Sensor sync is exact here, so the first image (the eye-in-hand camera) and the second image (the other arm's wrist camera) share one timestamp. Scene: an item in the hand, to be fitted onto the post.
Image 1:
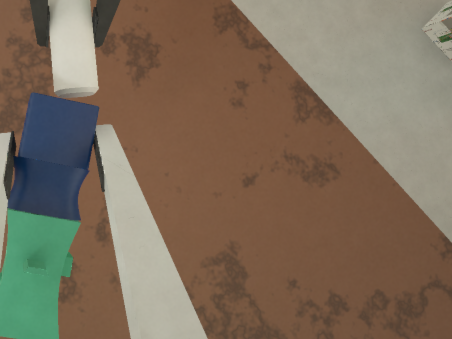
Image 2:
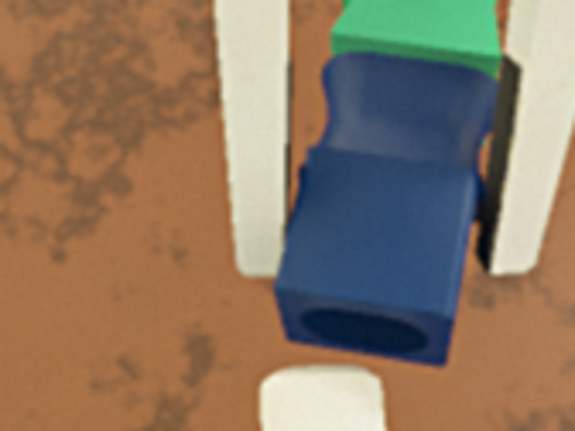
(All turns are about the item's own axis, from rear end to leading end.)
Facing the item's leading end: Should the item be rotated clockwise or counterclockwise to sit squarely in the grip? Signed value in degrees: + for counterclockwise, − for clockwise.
-9.5
